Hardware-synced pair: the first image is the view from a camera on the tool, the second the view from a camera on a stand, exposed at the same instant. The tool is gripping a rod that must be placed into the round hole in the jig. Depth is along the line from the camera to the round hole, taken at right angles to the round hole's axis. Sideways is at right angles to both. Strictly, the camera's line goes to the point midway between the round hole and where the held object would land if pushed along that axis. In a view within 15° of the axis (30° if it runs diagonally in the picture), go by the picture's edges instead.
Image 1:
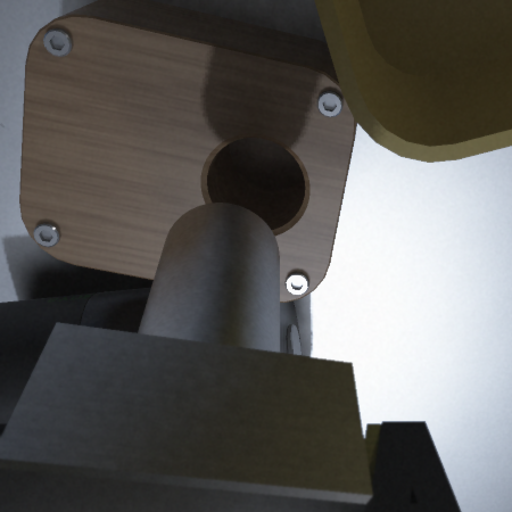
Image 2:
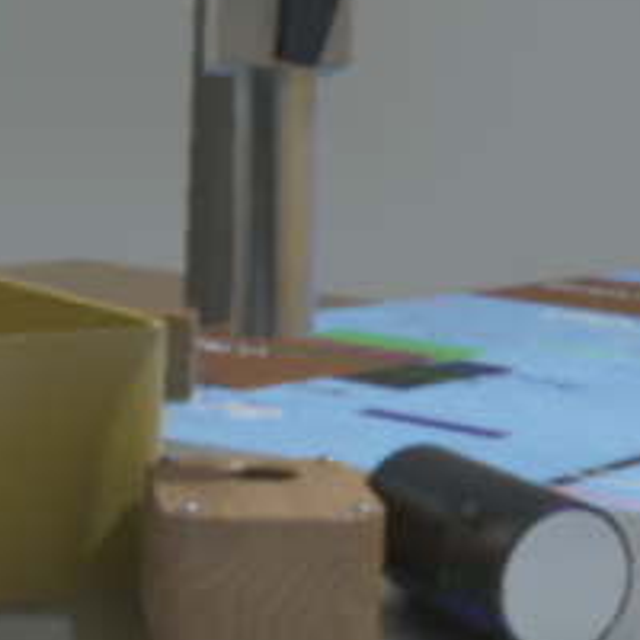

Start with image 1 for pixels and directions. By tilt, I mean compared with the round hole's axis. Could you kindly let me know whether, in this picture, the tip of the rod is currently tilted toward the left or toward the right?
The tip is tilted toward the left.
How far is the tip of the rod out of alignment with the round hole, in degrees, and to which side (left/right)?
6 degrees, left
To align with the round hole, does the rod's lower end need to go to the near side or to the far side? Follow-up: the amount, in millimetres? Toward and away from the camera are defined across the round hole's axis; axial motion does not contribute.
near side, 2.5 mm
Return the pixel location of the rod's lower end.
[222, 256]
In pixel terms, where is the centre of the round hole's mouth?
[255, 187]
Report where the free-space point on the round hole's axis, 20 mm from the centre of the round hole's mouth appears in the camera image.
[239, 223]
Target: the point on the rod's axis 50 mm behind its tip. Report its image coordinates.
[198, 423]
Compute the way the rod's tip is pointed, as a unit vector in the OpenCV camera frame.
[-0.16, -0.45, 0.88]
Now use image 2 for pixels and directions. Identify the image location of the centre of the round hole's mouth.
[256, 472]
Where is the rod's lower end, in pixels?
[273, 337]
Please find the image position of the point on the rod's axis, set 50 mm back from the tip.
[275, 104]
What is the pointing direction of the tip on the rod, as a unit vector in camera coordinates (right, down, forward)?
[-0.01, 1.00, 0.01]
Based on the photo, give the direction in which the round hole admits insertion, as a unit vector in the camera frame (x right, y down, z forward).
[-0.05, 0.99, 0.11]
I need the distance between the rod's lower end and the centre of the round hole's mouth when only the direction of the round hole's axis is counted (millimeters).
29.8 mm
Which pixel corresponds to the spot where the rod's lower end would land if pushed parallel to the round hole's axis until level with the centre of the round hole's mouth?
[267, 473]
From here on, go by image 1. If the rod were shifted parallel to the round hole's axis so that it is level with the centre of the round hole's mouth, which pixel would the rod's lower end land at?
[248, 198]
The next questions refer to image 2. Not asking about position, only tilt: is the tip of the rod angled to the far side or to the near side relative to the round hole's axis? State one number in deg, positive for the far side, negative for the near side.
-6
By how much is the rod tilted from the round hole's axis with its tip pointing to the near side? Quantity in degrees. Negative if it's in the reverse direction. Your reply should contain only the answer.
6
